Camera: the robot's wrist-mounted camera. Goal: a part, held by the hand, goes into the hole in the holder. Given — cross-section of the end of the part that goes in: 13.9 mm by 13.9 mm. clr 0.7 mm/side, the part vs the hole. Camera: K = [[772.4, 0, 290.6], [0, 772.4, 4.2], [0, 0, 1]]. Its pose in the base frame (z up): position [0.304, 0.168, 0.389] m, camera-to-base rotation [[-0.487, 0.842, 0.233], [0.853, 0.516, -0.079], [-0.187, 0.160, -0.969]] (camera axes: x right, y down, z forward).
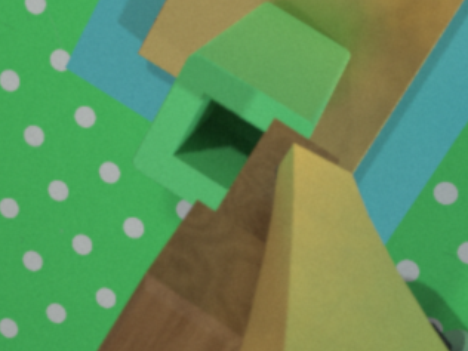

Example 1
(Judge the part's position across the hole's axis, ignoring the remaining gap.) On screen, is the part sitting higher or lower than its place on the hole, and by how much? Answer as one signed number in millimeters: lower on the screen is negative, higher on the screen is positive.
+2 mm
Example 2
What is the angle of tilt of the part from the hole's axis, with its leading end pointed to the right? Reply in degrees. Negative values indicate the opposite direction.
-0.8
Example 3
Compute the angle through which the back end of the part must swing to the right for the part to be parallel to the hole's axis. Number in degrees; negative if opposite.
-0.8
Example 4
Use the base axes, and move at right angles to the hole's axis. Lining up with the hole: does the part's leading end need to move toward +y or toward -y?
-y
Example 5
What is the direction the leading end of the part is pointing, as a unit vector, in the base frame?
[0.00, -0.02, -1.00]
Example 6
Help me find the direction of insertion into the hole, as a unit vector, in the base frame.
[0.00, 0.00, -1.00]
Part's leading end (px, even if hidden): [288, 166]
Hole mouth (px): [219, 146]
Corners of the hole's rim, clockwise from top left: [205, 96], [269, 136], [233, 195], [171, 156]
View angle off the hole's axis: 25.3°
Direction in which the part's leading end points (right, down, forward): [0.17, -0.17, 0.97]
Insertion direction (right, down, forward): [0.19, -0.16, 0.97]
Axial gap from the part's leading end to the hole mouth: 13 mm
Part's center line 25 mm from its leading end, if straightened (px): [257, 226]
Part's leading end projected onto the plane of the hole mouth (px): [300, 143]
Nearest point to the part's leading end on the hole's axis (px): [200, 169]
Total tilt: 0.9°
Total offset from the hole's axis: 17 mm
